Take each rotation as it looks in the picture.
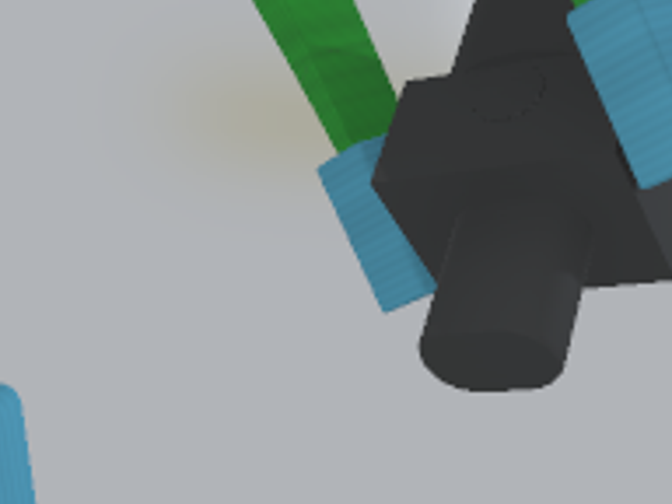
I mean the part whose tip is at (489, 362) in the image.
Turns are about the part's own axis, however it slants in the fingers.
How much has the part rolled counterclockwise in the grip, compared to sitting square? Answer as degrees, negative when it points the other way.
-22.2
